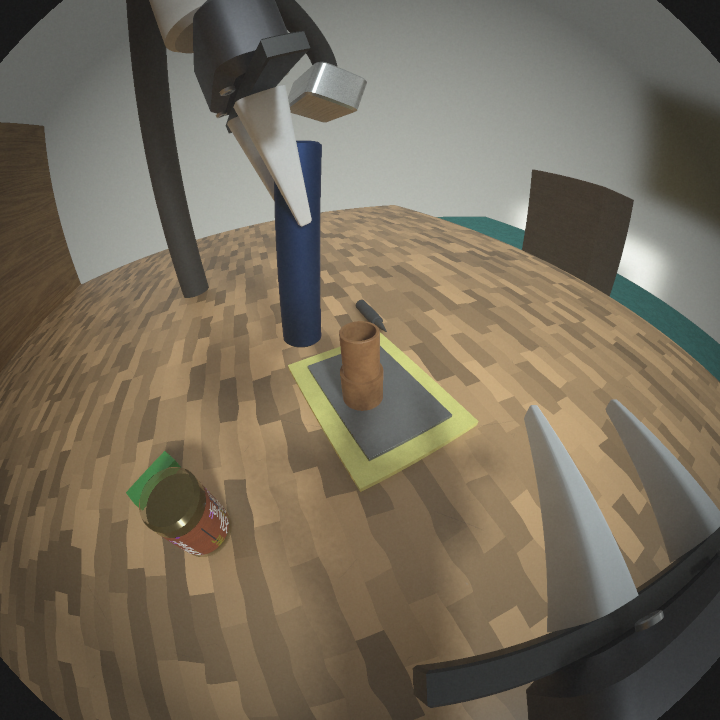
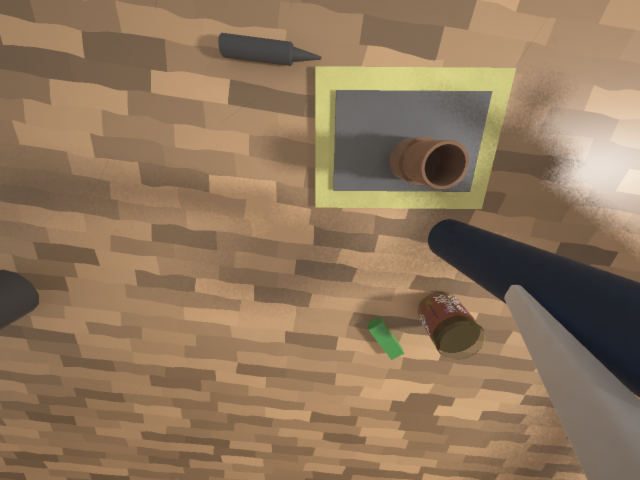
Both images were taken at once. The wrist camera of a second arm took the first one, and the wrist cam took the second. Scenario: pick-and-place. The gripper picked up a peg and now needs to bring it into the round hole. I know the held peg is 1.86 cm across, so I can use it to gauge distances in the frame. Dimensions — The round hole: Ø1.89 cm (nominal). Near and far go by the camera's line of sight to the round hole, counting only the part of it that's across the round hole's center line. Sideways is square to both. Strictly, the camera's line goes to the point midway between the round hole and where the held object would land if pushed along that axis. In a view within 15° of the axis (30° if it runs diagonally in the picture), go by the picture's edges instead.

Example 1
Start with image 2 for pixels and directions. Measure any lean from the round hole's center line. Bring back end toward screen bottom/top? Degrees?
Toward screen bottom, 6°
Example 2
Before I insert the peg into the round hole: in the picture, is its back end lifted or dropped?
Lifted
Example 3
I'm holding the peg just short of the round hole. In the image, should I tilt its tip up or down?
Up
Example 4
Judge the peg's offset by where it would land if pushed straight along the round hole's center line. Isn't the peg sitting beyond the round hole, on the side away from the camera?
Yes
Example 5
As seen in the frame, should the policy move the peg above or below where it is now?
Above
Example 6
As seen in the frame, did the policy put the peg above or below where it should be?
Below
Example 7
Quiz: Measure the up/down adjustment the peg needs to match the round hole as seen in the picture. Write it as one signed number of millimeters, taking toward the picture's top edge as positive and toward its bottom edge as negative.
+28.9 mm
